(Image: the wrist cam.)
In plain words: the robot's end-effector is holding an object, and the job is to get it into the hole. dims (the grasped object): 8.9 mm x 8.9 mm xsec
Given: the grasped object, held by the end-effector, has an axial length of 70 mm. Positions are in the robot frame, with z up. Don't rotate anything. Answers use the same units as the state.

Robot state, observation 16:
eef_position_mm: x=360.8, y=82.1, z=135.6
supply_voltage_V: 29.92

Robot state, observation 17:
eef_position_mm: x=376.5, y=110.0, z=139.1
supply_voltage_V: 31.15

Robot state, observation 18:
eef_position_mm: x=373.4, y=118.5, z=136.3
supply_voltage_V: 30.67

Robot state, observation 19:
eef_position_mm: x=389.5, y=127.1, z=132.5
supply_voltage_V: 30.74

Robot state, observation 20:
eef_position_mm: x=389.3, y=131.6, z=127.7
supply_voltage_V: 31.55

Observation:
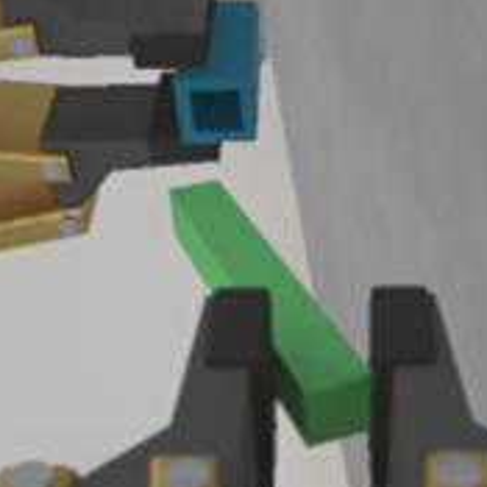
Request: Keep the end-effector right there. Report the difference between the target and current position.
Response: x=0.0, y=0.0, z=0.0

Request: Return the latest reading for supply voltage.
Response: 31.55 V

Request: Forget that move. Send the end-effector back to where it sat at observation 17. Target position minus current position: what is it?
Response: x=-12.8, y=-21.6, z=11.4
